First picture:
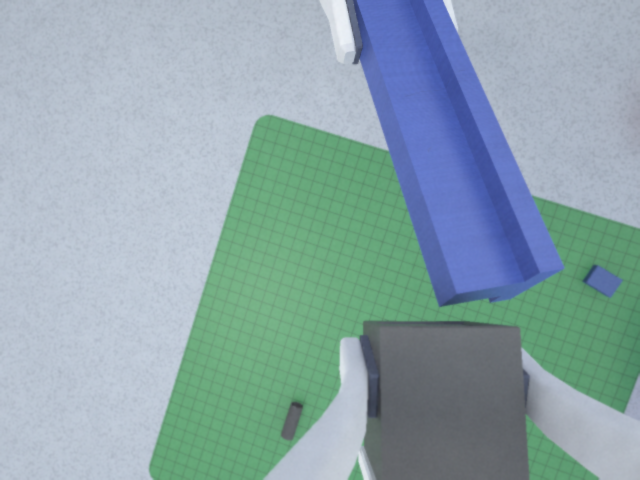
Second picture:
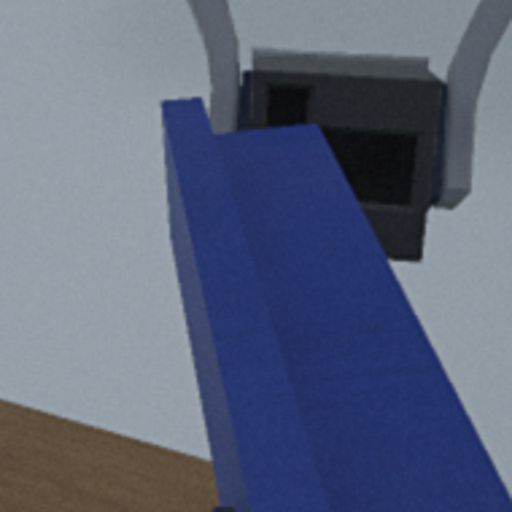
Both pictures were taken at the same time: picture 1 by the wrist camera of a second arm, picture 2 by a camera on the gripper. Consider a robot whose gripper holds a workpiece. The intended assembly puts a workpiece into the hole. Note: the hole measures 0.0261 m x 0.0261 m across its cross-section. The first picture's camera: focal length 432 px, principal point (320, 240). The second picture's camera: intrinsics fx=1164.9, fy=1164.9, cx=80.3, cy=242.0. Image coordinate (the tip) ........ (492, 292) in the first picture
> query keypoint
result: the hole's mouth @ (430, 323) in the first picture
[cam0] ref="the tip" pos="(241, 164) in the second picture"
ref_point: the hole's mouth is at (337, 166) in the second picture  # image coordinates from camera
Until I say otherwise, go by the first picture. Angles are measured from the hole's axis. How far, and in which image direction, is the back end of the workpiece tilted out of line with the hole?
16° to the left

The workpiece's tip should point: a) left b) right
a

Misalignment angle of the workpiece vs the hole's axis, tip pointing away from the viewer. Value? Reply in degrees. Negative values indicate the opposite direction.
-11

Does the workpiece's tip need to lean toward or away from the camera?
It needs to lean away from the camera.

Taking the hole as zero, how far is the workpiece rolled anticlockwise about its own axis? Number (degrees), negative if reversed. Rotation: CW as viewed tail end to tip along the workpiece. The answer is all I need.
7
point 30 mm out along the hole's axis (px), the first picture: (427, 211)
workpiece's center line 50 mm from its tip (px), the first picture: (435, 140)
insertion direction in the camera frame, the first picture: [-0.01, 0.99, -0.15]
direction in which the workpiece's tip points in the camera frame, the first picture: [0.20, 0.90, -0.39]
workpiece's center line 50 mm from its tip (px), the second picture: (294, 319)
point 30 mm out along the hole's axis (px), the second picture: (345, 198)
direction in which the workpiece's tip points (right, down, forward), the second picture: [-0.02, -0.47, 0.88]
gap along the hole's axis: 0.0080 m
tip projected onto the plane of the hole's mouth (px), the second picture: (243, 157)
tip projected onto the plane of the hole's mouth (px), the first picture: (493, 323)
